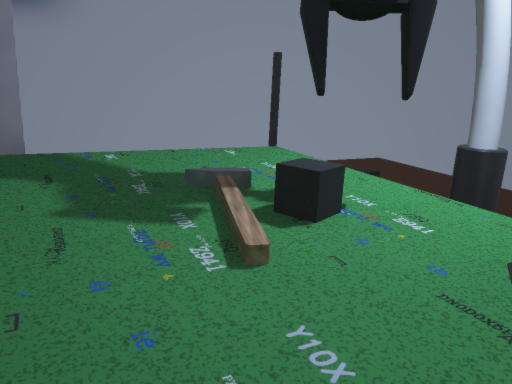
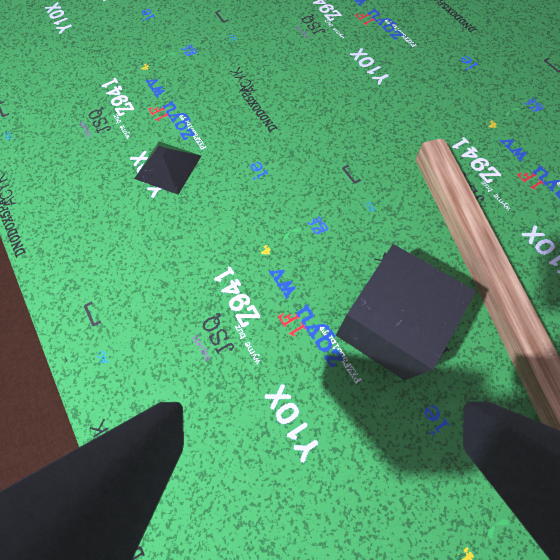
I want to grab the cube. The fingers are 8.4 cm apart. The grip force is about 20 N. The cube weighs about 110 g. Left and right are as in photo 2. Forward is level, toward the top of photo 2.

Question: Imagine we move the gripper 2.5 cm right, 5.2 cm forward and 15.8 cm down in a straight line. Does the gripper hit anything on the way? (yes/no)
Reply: yes
